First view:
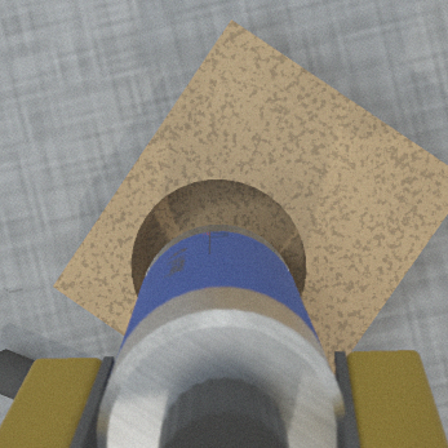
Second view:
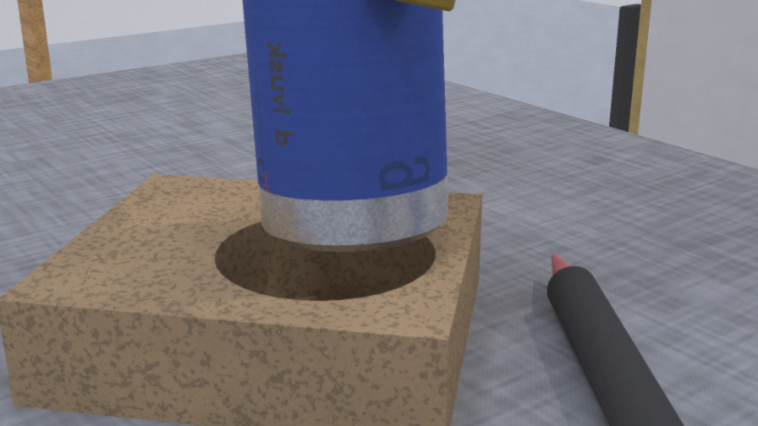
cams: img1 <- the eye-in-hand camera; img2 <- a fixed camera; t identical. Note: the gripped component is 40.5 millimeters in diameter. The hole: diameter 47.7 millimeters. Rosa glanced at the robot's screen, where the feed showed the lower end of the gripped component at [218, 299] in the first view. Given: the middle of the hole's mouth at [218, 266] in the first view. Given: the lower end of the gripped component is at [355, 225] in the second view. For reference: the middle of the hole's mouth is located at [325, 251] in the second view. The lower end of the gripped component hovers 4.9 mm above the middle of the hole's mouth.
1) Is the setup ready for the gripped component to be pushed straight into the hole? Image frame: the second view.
No. Swing the gripped component's rear end 2.5° right and 5.4° towards the camera, pivoting on its leading end. Shift the gripped component 7 mm left and 3 mm towards the camera. Then push it straight in.
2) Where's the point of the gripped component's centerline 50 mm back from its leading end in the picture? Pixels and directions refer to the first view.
[220, 376]
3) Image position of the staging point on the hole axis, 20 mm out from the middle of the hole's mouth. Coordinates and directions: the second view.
[323, 164]
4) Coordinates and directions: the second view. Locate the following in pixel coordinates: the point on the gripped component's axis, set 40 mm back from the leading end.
[345, 40]
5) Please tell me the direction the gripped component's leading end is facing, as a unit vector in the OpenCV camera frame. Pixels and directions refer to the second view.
[0.05, 0.96, 0.28]
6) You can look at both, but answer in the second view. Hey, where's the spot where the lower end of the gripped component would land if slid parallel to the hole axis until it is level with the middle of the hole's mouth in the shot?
[355, 245]
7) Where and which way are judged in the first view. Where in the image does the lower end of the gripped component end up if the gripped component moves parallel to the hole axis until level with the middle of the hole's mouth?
[219, 293]
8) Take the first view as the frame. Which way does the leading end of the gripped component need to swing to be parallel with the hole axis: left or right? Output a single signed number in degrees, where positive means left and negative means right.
-5.5
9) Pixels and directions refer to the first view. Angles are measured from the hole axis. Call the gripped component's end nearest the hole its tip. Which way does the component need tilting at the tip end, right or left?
Right
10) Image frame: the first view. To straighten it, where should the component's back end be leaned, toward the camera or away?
It should be leaned away from the camera.
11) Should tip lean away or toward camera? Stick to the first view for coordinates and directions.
toward
